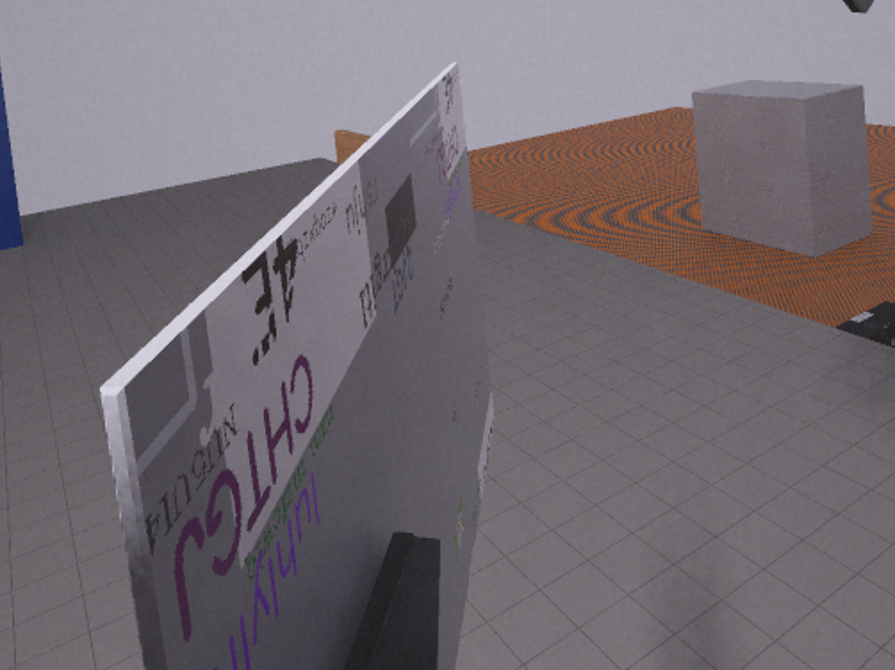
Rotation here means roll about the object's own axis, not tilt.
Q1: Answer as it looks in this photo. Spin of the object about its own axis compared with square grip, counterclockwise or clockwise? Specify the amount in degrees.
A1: counterclockwise, 8 degrees
